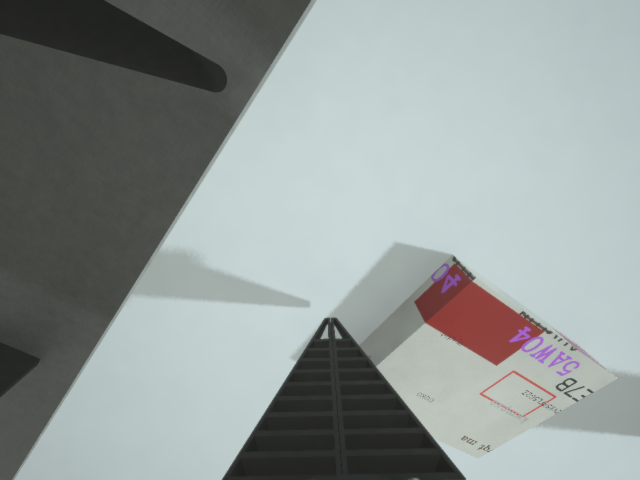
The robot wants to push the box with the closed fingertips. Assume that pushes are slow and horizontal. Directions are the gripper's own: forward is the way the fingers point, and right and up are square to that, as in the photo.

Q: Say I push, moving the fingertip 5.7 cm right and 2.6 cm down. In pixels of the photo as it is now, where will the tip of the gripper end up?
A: (421, 351)

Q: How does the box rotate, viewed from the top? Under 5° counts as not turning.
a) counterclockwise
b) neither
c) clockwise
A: b

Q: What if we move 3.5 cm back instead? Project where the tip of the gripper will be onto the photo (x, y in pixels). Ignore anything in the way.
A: (334, 376)

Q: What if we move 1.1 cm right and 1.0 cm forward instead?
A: (348, 308)

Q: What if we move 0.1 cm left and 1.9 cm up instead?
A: (328, 293)
